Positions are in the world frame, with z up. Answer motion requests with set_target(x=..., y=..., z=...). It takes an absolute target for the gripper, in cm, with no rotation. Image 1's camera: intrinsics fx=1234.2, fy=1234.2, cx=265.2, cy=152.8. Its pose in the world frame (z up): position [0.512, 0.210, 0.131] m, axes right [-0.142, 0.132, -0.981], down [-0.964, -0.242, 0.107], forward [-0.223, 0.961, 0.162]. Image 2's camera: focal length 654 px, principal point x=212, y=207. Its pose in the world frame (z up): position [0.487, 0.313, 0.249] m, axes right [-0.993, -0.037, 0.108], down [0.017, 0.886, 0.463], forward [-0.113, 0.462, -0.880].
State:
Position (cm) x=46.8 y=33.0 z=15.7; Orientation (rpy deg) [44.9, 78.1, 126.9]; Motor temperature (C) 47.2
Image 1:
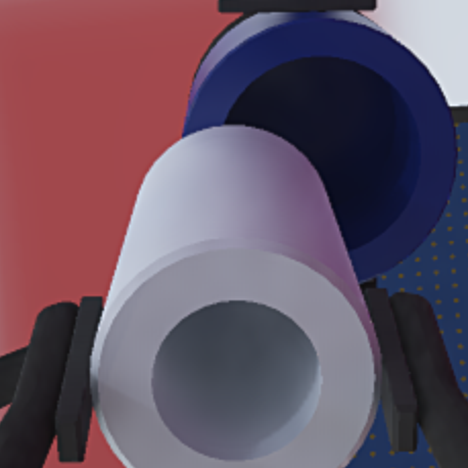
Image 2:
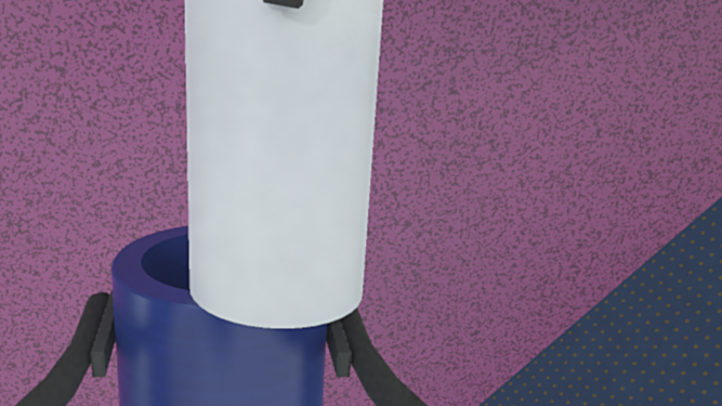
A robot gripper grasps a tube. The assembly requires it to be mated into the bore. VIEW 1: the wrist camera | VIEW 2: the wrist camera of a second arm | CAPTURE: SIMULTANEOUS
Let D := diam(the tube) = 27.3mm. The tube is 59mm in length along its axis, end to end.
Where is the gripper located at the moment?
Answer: x=46.8 y=33.0 z=15.7
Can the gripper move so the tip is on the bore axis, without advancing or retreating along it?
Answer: set_target(x=47.5, y=33.2, z=14.4)
